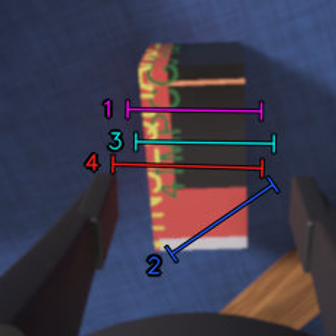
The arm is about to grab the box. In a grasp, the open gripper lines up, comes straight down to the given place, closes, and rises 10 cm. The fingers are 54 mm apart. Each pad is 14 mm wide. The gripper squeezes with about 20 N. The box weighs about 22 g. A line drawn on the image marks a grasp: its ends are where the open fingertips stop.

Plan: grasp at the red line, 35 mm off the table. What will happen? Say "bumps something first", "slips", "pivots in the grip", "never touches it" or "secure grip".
never touches it
